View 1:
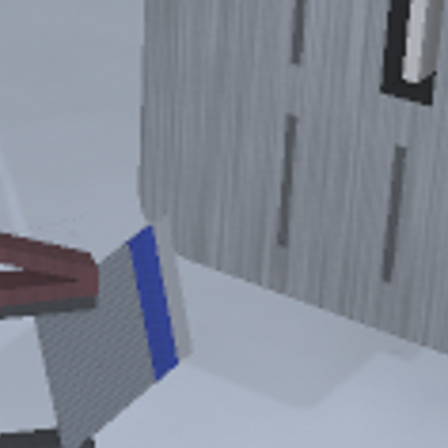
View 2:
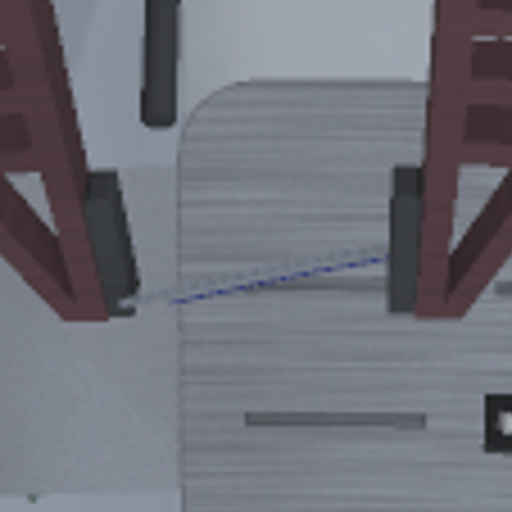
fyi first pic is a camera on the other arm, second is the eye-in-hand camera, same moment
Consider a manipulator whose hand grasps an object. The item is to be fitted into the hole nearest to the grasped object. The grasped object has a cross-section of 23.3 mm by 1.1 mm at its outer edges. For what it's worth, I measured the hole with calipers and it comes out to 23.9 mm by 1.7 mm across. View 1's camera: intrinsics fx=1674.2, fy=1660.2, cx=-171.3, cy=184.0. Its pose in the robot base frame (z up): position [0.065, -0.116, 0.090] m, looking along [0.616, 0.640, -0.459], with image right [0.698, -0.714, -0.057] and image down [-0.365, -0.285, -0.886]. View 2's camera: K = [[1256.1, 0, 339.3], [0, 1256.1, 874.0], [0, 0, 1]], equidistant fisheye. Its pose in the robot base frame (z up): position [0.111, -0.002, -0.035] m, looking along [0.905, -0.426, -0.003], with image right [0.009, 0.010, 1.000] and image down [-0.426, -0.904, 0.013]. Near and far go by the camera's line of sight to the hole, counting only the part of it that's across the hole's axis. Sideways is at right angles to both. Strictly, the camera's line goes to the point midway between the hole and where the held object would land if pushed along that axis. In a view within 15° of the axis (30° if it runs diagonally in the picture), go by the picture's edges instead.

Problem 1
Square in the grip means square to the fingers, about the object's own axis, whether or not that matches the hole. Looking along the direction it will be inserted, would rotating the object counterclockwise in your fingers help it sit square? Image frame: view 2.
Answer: No
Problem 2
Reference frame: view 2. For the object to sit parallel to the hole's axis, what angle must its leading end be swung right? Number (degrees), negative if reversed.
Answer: -2
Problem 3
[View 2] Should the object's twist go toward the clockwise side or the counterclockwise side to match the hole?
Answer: clockwise
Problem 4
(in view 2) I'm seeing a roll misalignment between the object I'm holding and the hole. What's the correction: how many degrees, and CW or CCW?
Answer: 12° CW
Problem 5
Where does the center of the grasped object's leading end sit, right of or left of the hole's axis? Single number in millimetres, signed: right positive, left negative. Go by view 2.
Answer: -5.2
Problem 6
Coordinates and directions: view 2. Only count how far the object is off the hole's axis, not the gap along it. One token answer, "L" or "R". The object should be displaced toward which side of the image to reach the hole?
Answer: R
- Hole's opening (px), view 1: [285, 182]
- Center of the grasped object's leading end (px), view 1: [177, 284]
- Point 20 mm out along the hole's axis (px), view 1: [216, 229]
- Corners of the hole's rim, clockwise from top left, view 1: [286, 114], [295, 117], [285, 248], [276, 245]
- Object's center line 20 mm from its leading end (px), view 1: [101, 345]
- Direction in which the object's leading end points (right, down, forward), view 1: [0.68, -0.41, 0.61]
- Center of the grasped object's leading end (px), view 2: [286, 275]
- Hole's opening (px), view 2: [337, 284]
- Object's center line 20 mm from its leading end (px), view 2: [267, 274]
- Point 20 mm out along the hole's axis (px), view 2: [335, 279]
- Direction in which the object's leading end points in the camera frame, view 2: [0.05, -0.45, 0.89]
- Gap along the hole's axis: 29.9 mm
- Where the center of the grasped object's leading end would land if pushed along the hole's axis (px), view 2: [298, 283]
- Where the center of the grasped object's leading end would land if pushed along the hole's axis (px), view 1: [282, 210]
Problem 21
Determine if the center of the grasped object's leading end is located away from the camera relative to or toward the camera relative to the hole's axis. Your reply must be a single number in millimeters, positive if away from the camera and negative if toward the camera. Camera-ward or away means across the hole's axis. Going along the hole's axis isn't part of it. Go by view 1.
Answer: 3.9
